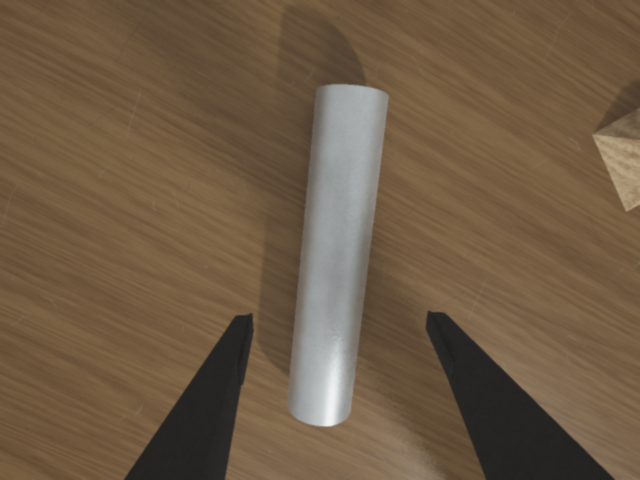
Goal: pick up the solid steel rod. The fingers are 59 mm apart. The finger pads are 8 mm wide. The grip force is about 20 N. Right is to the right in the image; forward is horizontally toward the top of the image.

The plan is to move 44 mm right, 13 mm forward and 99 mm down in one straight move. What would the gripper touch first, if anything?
The solid steel rod

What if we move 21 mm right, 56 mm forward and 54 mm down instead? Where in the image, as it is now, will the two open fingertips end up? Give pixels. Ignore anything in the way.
(312, 160) and (441, 160)

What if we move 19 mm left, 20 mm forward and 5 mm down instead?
(197, 260) and (370, 258)

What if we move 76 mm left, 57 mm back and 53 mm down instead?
(115, 396) and (237, 393)

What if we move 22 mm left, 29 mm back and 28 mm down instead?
(210, 364) and (351, 361)
